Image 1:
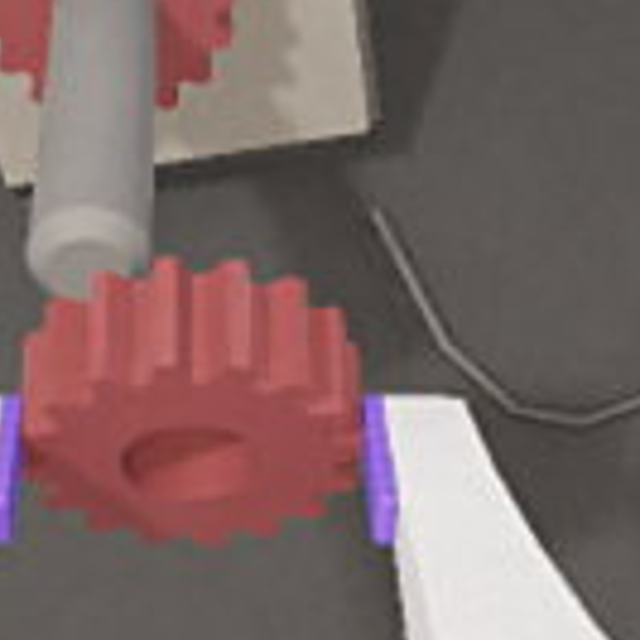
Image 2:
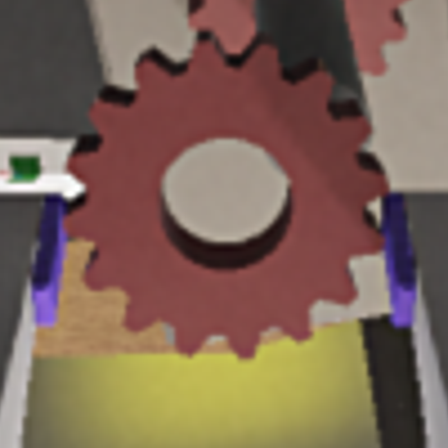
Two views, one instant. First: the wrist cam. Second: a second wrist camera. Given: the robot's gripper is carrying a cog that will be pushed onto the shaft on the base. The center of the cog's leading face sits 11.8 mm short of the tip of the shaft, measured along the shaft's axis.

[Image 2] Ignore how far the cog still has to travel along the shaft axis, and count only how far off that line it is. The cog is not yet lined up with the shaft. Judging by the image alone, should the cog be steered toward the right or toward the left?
Toward the right
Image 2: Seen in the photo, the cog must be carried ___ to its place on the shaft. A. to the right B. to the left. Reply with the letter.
A
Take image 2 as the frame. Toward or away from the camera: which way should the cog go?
Away from the camera
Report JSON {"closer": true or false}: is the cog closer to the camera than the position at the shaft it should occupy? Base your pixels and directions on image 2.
{"closer": true}
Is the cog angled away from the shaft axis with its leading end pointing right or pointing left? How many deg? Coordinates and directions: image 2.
left, 1.0°
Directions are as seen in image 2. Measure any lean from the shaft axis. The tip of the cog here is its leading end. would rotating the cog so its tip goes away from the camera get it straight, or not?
no
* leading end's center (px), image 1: (190, 361)
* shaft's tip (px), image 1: (87, 271)
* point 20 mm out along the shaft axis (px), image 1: (77, 422)
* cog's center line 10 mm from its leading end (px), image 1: (190, 457)
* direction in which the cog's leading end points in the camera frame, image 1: [0.00, -0.86, 0.51]
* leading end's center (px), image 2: (225, 181)
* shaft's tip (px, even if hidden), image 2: (318, 140)
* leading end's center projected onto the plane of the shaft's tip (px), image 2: (225, 135)
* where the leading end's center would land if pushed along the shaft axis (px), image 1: (190, 276)
